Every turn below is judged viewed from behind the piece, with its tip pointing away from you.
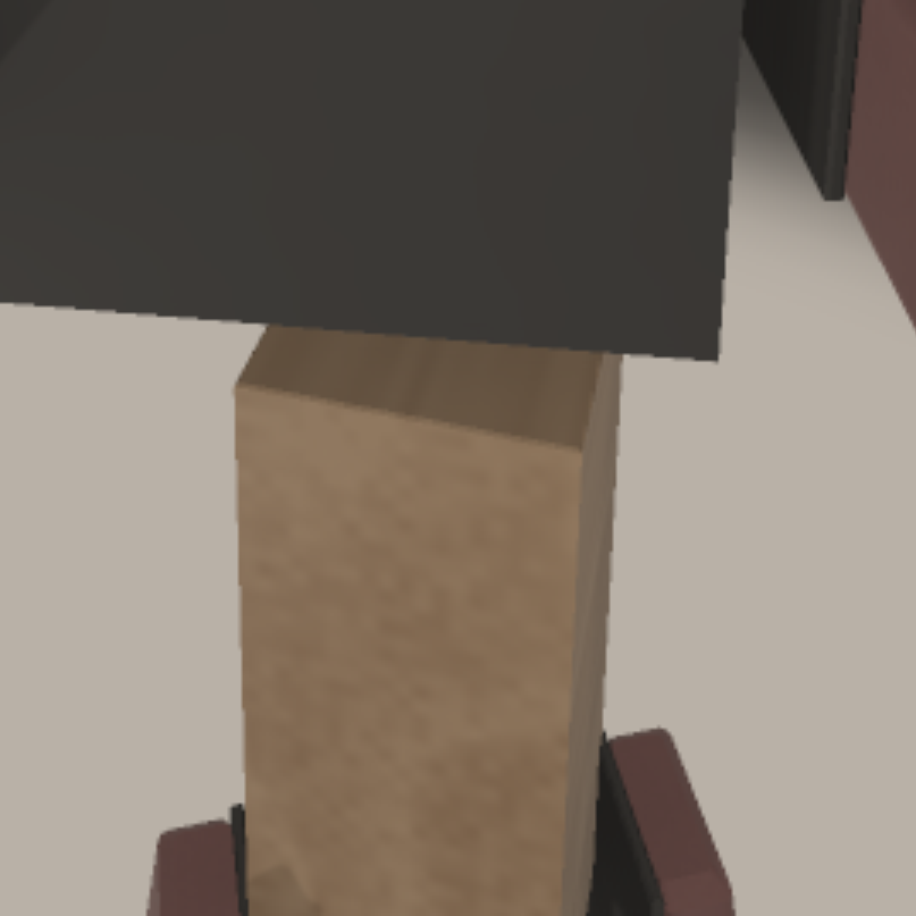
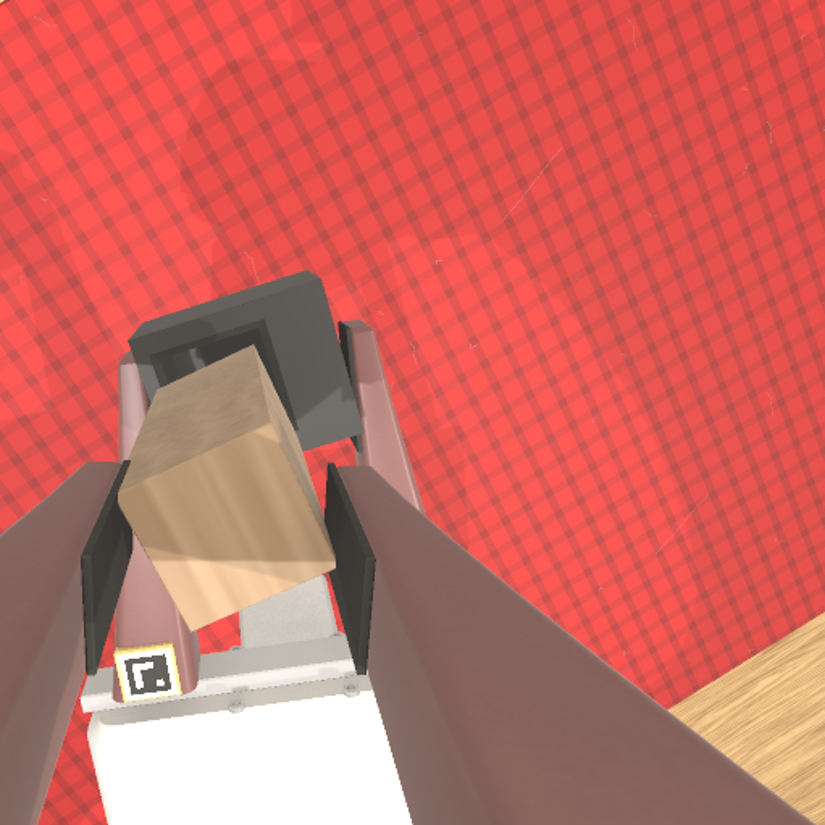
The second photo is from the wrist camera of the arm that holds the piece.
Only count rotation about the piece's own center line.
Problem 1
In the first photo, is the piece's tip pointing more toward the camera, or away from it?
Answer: toward

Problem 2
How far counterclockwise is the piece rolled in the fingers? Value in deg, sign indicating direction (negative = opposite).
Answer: 27

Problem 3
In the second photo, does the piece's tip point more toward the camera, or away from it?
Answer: away
